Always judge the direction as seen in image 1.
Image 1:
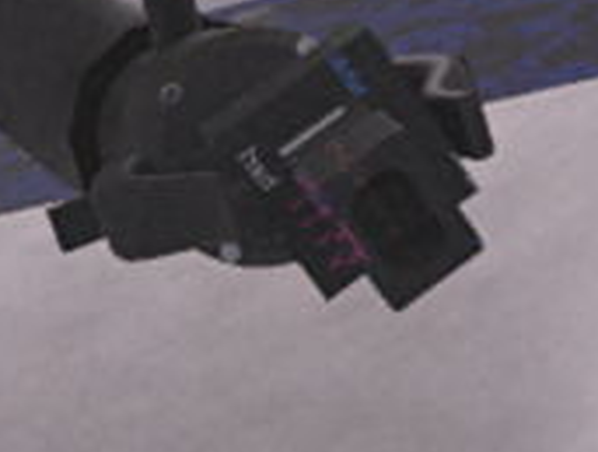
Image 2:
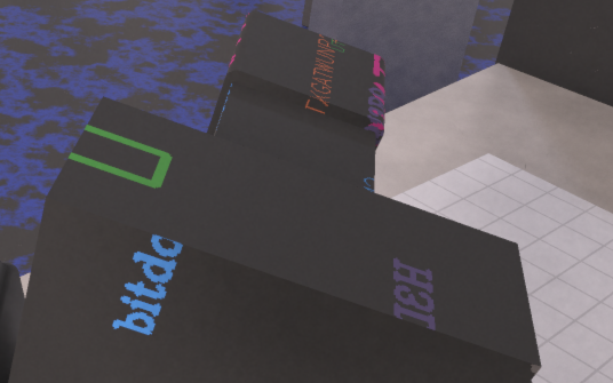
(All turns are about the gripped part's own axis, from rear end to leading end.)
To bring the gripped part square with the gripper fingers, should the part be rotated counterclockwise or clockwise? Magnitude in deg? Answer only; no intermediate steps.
17 degrees clockwise
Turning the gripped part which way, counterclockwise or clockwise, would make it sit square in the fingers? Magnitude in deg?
17 degrees clockwise
